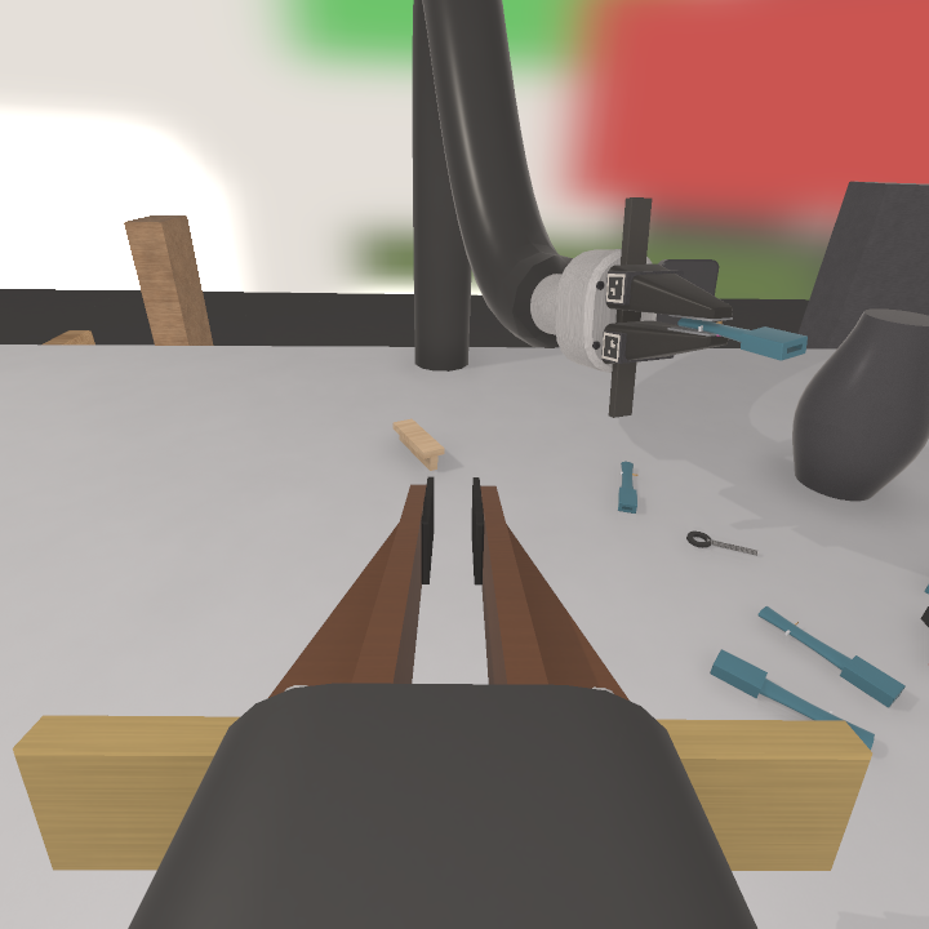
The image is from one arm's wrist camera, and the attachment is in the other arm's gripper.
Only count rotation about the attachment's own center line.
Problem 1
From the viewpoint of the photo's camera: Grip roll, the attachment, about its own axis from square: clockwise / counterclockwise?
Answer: counterclockwise

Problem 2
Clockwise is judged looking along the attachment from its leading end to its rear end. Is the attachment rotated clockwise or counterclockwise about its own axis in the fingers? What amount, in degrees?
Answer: counterclockwise, 10°

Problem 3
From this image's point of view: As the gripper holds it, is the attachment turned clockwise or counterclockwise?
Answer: counterclockwise

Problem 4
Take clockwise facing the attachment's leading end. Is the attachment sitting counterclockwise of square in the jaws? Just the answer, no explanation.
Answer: yes
